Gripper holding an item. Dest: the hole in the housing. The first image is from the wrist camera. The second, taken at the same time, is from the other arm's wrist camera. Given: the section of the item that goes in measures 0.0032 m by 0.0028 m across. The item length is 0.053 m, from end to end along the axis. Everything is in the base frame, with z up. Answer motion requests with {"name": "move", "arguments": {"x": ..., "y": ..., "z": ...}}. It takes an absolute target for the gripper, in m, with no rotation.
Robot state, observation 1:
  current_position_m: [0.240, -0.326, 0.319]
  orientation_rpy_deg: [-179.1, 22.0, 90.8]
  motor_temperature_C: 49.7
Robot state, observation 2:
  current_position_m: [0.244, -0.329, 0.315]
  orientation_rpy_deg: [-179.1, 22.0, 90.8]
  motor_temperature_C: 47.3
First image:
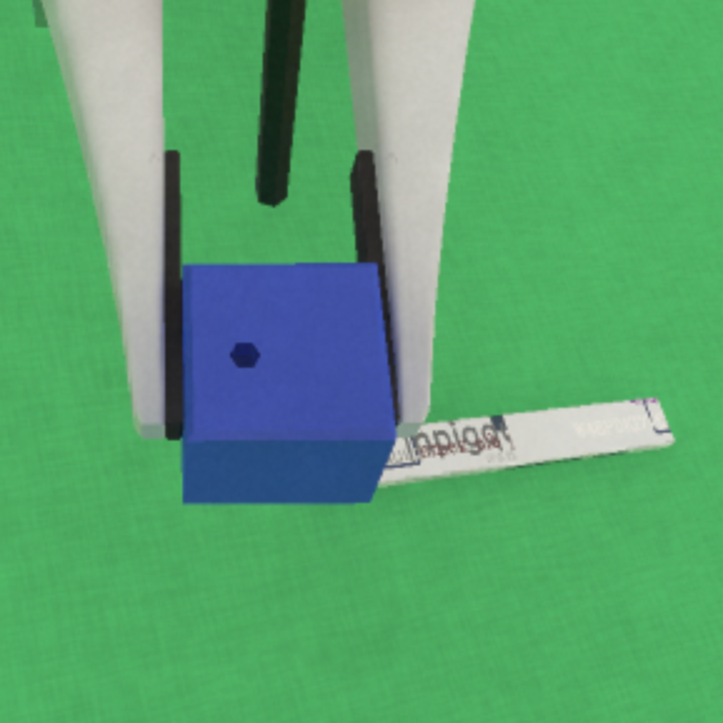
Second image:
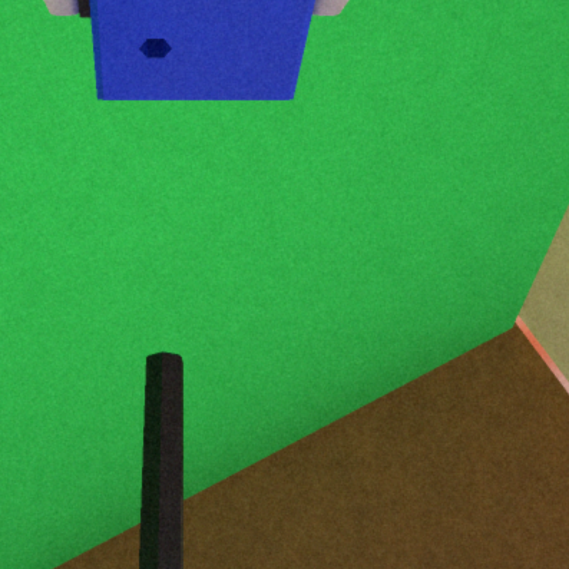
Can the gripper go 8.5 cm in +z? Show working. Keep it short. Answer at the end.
Now at [0.244, -0.329, 0.315]
Move by [0.000, 0.000, 0.085]
x: 0.244 + 0.000 = 0.244
y: -0.329 + 0.000 = -0.329
z: 0.315 + 0.085 = 0.400
Answer: {"name": "move", "arguments": {"x": 0.244, "y": -0.329, "z": 0.400}}
